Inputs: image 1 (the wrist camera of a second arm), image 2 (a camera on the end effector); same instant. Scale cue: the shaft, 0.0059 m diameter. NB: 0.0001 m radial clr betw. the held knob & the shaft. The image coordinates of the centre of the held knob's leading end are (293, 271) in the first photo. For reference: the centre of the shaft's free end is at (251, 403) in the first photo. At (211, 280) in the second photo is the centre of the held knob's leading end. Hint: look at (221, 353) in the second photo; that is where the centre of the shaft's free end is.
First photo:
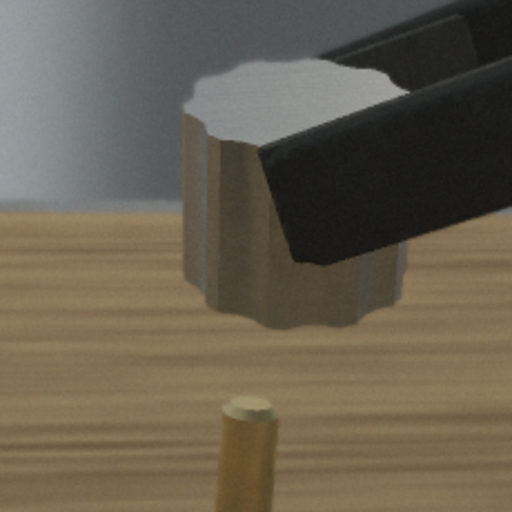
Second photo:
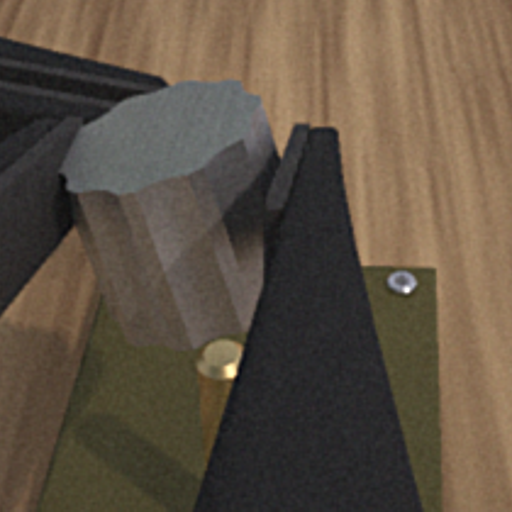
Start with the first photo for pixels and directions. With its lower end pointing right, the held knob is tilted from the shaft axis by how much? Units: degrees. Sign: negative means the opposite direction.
2

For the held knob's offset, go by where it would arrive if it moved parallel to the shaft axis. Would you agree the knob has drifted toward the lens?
No

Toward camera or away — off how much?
0.9 mm away from the camera.

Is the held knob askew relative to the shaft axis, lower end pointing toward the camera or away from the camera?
away

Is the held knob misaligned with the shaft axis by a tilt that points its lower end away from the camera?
yes
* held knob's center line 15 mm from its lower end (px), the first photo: (298, 136)
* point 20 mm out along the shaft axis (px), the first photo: (265, 212)
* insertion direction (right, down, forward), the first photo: [-0.04, 0.98, 0.20]
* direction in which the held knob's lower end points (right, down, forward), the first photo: [0.06, 0.89, 0.45]
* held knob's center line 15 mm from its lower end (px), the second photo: (168, 161)
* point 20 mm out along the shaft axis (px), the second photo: (212, 215)
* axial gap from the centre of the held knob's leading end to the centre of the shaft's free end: 1.40 cm
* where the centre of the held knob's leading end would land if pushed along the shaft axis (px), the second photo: (218, 375)
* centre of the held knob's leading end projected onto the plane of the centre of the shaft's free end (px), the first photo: (283, 403)

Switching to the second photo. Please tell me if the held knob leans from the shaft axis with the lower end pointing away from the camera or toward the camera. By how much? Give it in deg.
toward, 9 degrees

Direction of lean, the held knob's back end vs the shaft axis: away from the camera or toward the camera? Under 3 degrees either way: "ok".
away
